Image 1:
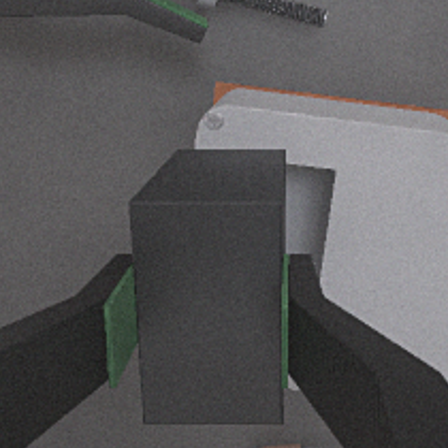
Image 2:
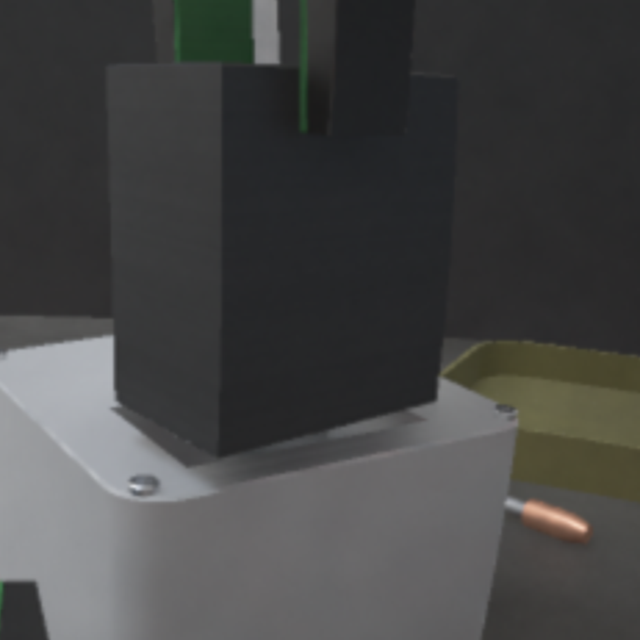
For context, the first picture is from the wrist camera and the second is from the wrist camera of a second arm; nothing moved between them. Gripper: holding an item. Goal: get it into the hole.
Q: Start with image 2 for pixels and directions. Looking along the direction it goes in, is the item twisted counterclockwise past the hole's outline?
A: Yes.
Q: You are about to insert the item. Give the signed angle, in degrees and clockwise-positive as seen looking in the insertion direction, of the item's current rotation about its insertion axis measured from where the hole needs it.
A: -7°
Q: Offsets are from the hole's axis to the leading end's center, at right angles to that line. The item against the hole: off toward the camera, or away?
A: toward the camera
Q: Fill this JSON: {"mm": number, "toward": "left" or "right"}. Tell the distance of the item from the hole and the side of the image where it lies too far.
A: {"mm": 2.2, "toward": "right"}
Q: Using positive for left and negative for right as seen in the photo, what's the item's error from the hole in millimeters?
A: -2.2 mm
